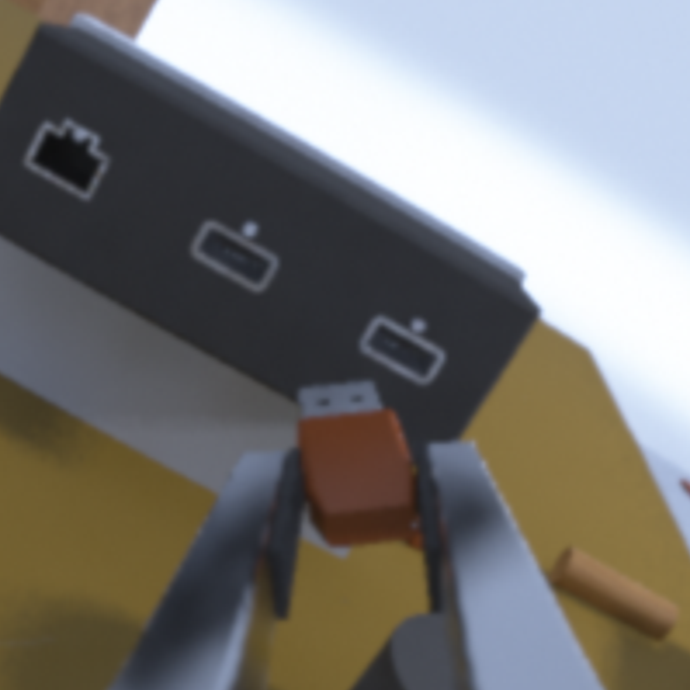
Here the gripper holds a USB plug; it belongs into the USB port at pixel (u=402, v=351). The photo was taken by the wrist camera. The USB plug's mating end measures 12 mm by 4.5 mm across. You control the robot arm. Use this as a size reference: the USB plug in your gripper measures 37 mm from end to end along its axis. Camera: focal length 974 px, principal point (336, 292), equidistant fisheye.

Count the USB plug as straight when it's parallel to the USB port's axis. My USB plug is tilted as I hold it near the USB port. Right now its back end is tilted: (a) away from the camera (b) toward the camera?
a
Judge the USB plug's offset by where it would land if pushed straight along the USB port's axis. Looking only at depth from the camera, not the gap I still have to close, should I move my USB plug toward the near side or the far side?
Toward the near side.
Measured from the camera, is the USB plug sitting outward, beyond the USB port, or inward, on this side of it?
Outward
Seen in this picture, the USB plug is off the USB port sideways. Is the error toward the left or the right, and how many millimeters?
Toward the left, 12.0 mm
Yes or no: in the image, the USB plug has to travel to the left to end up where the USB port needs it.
No
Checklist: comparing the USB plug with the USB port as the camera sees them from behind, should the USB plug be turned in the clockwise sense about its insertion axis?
Yes
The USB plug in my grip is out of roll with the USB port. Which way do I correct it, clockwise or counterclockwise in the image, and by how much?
Clockwise, by 34°.
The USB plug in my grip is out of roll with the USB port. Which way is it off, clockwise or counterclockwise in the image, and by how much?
Counterclockwise, by 34°.
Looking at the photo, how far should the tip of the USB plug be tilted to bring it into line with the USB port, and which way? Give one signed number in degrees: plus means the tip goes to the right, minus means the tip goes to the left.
5°
